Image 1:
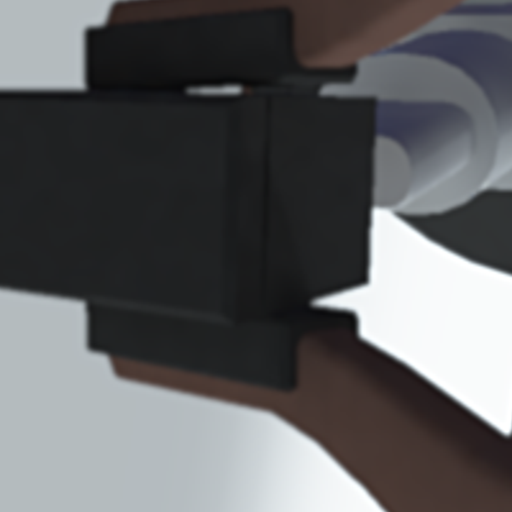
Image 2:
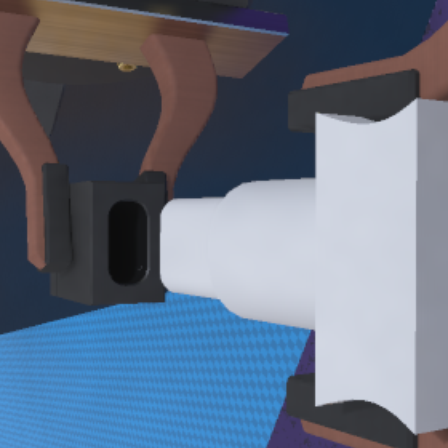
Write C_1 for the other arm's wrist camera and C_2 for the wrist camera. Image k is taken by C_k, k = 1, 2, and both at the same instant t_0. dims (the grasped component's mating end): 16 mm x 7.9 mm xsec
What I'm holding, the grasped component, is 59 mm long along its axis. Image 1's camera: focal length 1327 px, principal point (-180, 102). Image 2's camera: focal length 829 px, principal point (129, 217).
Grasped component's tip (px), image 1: (333, 170)
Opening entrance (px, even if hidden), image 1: (239, 180)
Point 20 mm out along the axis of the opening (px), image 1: (324, 171)
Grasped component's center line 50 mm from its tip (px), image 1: (473, 95)
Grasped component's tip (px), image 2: (178, 245)
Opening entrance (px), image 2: (129, 242)
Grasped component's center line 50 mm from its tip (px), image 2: (416, 259)
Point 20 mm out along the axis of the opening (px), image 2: (172, 245)
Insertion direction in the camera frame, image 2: [-0.38, 0.01, 0.93]
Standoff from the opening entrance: 22.4 mm
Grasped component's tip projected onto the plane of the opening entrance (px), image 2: (129, 242)
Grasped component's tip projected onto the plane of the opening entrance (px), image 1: (239, 180)

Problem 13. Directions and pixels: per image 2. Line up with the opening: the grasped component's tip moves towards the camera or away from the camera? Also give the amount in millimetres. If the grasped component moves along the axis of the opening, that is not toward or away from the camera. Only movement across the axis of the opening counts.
0.0 mm

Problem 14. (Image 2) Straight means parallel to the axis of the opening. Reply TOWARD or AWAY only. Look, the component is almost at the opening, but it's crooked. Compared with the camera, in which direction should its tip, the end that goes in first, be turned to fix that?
AWAY

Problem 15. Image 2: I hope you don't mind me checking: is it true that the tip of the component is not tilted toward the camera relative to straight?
No

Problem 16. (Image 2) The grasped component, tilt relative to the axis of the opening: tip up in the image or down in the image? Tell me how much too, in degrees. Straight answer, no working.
0 deg

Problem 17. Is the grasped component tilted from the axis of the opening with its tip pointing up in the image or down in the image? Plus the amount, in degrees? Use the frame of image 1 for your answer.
Down, 9 deg

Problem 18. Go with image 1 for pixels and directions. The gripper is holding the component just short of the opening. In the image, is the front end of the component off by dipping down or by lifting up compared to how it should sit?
down
